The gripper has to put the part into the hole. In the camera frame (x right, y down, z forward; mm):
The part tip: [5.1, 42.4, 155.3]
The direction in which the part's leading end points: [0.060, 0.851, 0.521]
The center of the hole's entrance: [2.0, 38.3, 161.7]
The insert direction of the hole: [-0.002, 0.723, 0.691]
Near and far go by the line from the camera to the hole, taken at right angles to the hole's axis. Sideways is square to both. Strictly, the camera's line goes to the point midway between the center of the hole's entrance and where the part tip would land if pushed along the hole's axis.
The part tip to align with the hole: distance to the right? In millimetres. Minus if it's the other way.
-3.4

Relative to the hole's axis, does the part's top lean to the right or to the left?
left

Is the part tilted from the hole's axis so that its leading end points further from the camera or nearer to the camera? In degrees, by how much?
nearer, 12°

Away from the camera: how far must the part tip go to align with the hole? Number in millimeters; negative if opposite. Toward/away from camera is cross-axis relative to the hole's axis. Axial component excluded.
7.4
